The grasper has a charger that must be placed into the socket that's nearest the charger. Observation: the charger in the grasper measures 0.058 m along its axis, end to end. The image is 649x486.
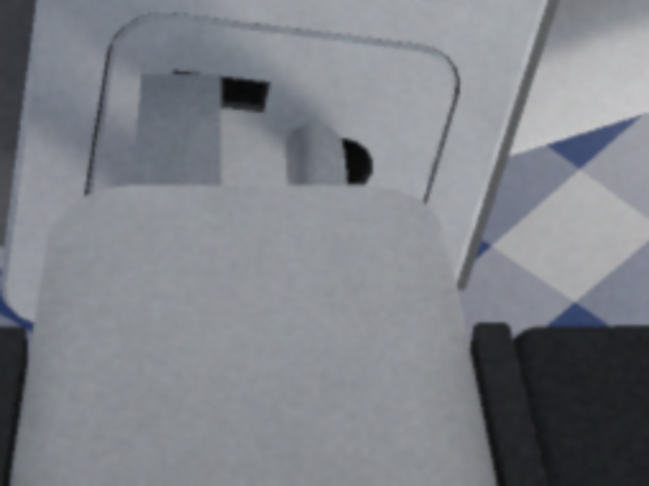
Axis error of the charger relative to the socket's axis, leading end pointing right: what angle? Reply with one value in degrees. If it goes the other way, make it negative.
1
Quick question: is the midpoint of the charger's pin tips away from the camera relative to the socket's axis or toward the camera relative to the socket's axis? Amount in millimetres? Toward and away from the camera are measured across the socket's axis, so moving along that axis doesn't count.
2.3 mm toward
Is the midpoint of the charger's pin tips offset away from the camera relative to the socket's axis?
No
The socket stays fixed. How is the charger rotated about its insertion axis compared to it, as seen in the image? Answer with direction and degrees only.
counterclockwise 8 degrees
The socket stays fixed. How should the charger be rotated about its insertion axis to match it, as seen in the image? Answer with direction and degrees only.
clockwise 8 degrees
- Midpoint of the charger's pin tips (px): (242, 142)
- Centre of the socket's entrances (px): (267, 160)
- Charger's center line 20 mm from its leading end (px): (246, 326)
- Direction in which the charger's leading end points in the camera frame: [-0.08, -0.48, 0.88]
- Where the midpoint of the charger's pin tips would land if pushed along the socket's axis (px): (242, 139)
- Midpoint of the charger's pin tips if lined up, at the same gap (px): (267, 163)
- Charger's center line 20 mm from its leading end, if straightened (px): (249, 322)
